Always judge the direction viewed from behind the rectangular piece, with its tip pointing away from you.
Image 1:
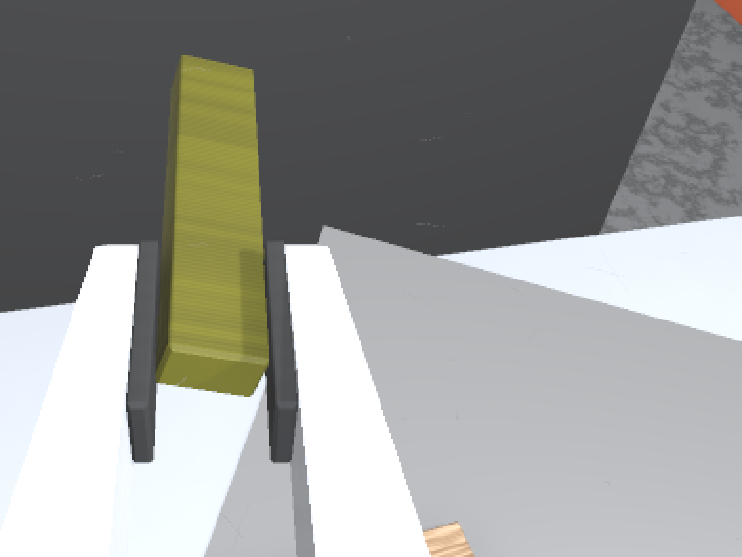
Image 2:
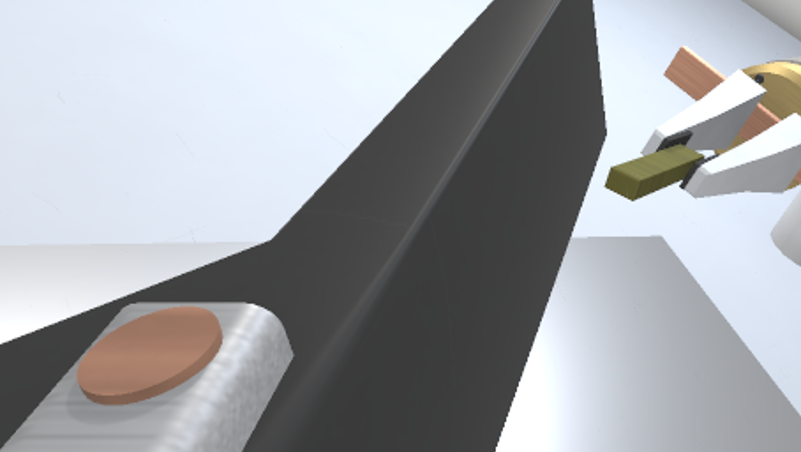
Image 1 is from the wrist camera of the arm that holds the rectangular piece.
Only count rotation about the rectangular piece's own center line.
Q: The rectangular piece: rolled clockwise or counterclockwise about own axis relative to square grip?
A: Clockwise
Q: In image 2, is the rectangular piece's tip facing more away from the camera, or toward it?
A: Toward
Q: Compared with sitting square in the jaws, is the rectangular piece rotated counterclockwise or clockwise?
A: Clockwise
